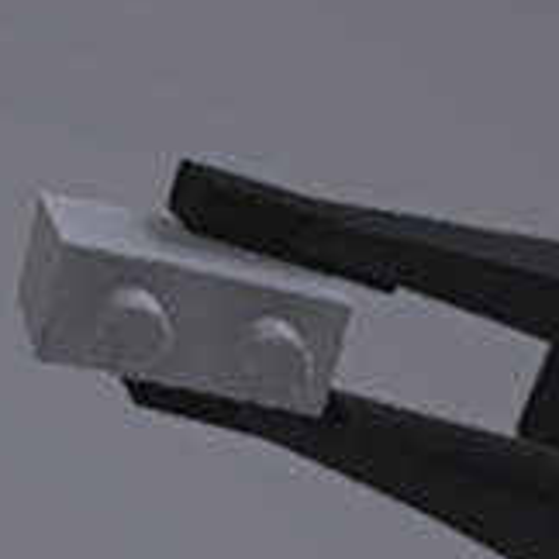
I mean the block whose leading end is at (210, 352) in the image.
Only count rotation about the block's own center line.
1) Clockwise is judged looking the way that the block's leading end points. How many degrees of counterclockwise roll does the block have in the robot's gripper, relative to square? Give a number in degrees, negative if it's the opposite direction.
-4
